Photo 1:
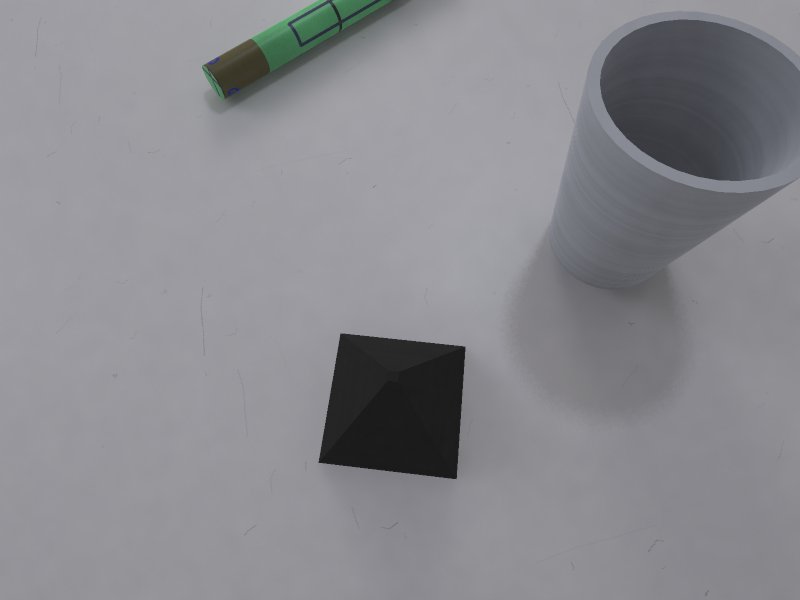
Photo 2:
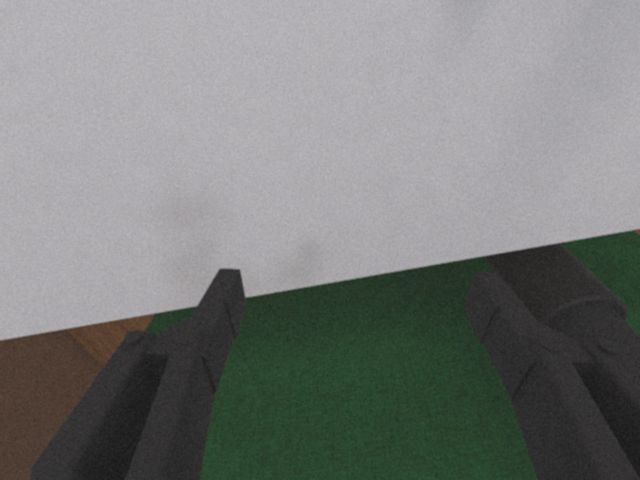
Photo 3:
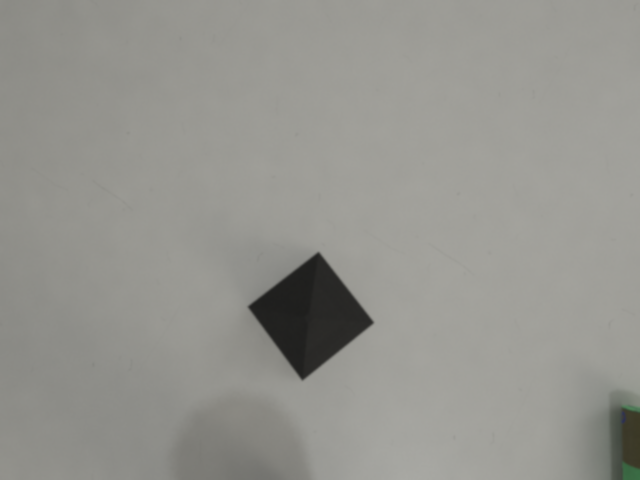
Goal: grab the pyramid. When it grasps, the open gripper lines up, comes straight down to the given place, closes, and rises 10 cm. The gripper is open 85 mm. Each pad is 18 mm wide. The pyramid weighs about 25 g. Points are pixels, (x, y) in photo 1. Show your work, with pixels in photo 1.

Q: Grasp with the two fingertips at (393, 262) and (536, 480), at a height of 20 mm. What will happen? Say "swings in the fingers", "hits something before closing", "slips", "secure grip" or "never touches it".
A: Way in: clear.
The fingers overlap it by 2 mm from their tips.
They meet a corner or a slope.
That's too steep for friction to hold.
Answer: slips
